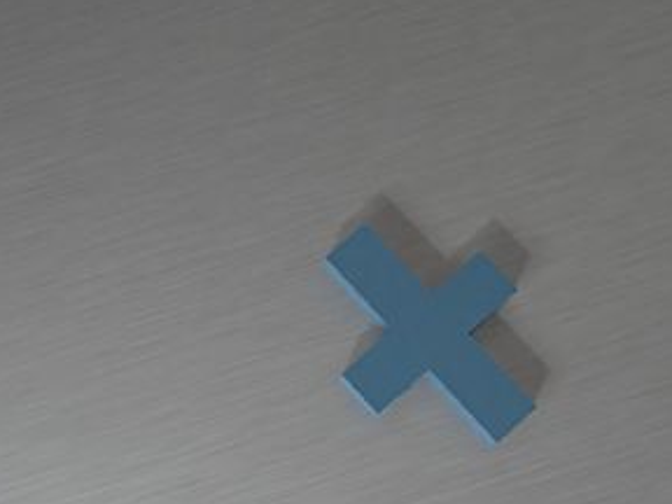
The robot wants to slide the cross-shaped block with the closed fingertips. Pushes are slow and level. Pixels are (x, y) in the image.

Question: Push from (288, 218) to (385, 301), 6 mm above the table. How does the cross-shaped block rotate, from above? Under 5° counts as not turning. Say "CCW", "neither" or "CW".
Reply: neither
